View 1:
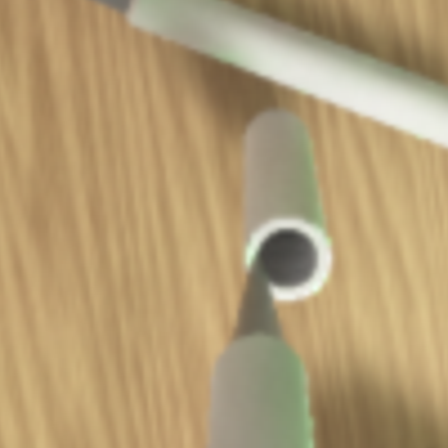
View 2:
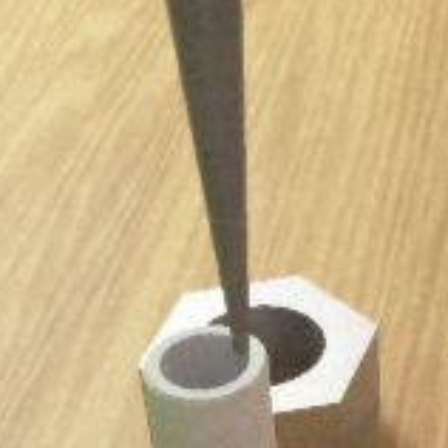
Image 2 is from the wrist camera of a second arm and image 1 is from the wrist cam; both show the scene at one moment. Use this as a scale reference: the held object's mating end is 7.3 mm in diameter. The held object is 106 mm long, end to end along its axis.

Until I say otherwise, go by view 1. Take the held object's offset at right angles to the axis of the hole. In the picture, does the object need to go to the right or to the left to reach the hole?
It needs to go to the right.

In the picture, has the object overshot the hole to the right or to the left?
It has overshot to the left.
